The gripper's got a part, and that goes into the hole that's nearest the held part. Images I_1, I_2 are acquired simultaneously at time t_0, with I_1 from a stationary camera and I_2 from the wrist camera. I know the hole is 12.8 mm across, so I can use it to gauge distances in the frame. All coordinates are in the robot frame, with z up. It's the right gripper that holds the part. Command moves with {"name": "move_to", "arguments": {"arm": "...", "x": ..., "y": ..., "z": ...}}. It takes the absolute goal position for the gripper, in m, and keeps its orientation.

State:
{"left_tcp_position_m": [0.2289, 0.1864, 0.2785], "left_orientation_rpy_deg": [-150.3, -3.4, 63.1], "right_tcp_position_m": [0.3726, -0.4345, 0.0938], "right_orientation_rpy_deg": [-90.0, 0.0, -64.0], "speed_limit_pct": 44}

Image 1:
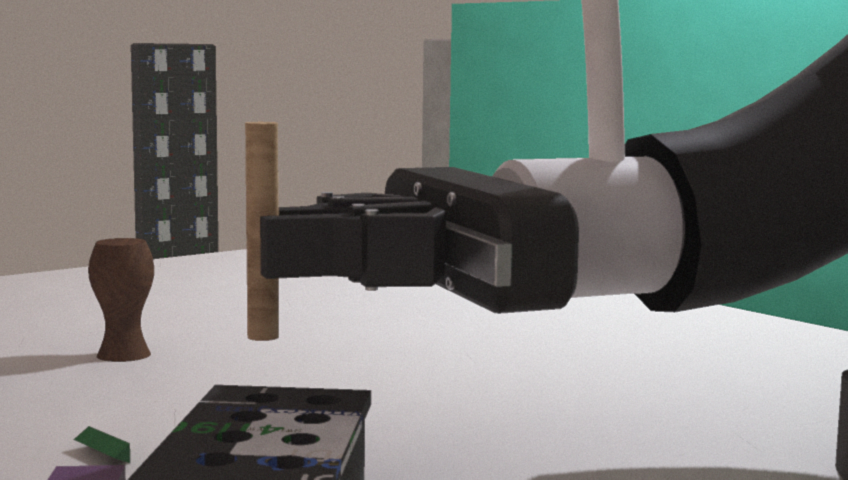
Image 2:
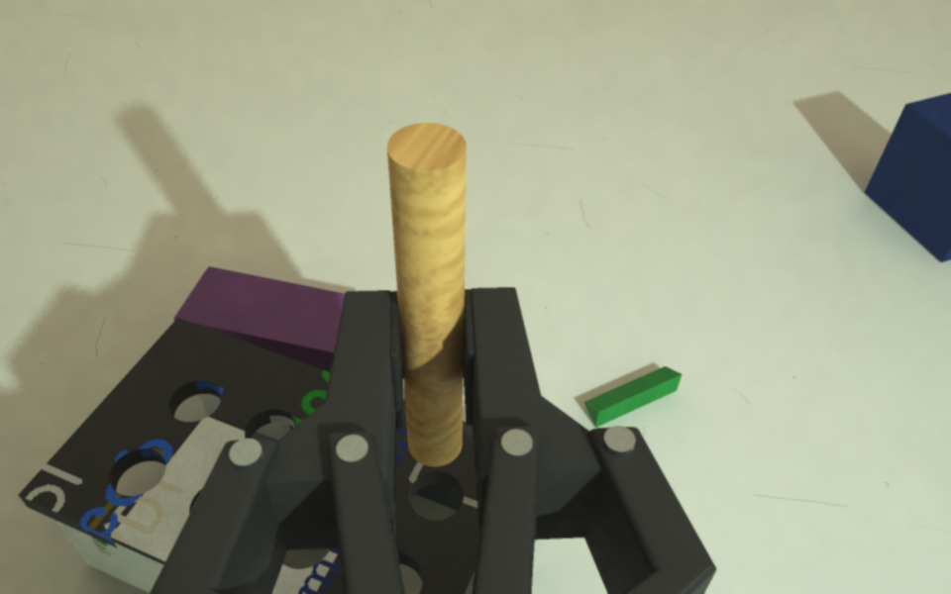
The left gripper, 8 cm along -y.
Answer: {"name": "move_to", "arguments": {"arm": "left", "x": 0.2289, "y": 0.1064, "z": 0.2785}}

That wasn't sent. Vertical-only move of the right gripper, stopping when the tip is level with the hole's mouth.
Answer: {"name": "move_to", "arguments": {"arm": "right", "x": 0.3726, "y": -0.4345, "z": 0.0712}}

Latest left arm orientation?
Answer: [-150.3, -3.4, 63.1]
